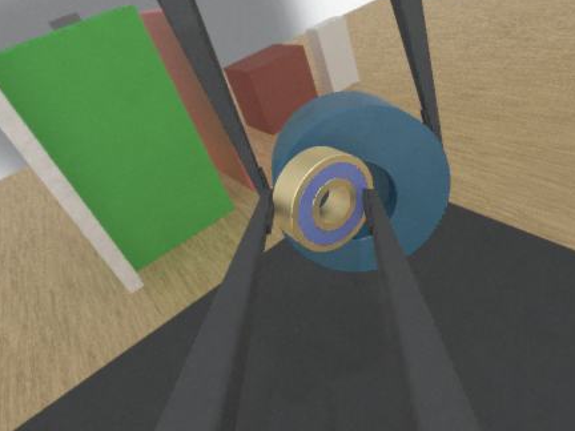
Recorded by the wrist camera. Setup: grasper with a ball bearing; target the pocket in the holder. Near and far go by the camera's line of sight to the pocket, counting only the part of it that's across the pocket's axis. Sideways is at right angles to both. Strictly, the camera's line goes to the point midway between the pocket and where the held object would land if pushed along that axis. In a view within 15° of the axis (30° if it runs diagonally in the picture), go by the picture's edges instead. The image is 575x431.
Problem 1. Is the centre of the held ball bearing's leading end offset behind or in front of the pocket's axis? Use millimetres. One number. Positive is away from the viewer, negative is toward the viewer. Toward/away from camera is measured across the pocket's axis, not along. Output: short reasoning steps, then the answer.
Leading end at (314, 193), pocket at (356, 202)
Gap along the axis ≈ 22.0 mm
Pushed straight in, it lands at (309, 176)
Its miss has a component of 42.6 px toward the viewer
Scale that way ≈ 1.86 px/mm
Offset = 42.6 / 1.86 = 22.9 mm
So: -22.9
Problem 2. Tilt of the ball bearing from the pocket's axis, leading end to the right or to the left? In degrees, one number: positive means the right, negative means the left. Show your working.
Leading end at (314, 193)
10 mm back along its center line: (328, 201)
If it were straight, that would be at (317, 202)
The difference has a component of 10.4 px to the right
At about 2.42 px/mm, that's 10.4 / 2.42 = 4.3 mm
Its rear end leans asin(4.3 / 10) = 25° that way, so its leading end points to the left
So: -25
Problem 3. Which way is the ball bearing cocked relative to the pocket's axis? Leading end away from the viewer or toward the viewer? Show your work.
Leading end at (314, 193)
10 mm back along its center line: (328, 201)
If it were straight, that would be at (317, 202)
The difference has a component of 4.3 px away from the viewer
At about 2.21 px/mm, that's 4.3 / 2.21 = 1.9 mm
Its rear end leans asin(1.9 / 10) = 11° that way, so its leading end points toward the viewer
So: Toward
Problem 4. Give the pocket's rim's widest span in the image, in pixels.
85
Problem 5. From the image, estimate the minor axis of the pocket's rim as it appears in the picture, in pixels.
75
